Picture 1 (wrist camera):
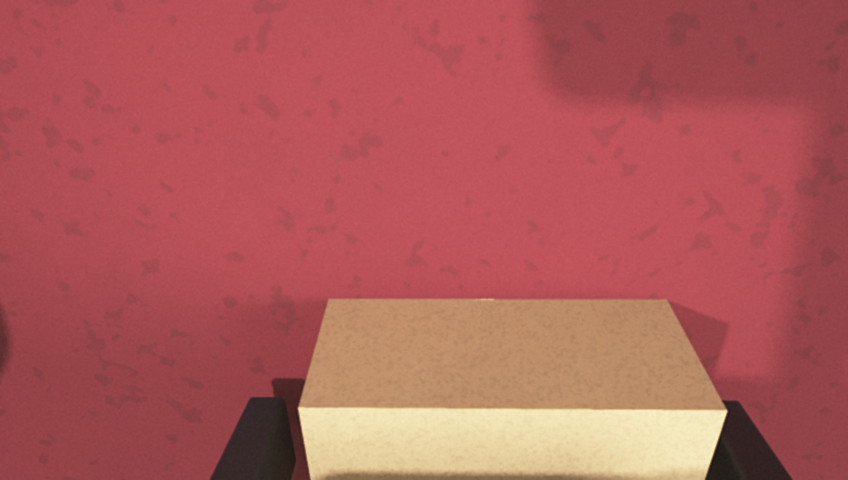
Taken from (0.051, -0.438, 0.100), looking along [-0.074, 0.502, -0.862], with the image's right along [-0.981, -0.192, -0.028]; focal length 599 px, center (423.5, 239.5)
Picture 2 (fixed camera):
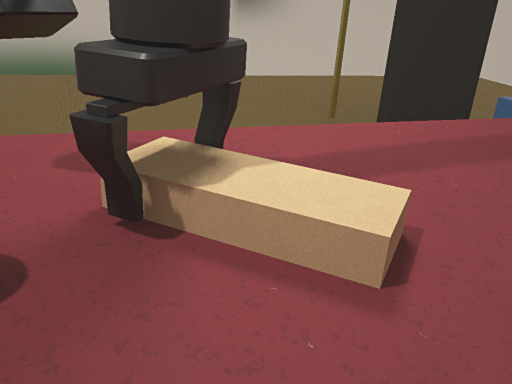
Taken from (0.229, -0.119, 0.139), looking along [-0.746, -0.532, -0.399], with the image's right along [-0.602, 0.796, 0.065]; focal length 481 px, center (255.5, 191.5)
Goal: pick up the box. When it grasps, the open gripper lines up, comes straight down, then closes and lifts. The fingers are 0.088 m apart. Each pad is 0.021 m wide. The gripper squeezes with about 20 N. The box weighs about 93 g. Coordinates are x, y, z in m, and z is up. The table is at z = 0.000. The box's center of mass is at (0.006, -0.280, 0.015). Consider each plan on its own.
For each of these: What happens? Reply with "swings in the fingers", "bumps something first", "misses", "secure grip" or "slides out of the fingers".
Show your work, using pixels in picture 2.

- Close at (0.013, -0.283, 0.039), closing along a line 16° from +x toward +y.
Open fingertips: (212, 190) and (268, 144)
Their height above the table: 0.039 m
Way in: clear.
Between the pads: nothing. They close 0.009 m short of it.
Answer: misses

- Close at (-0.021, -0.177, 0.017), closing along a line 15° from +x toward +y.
Open fingertips: (425, 275) and (434, 205)
Their height above the table: 0.017 m
Way in: clear.
Between the pads: nothing. They close 0.005 m to the side of it.
Answer: misses
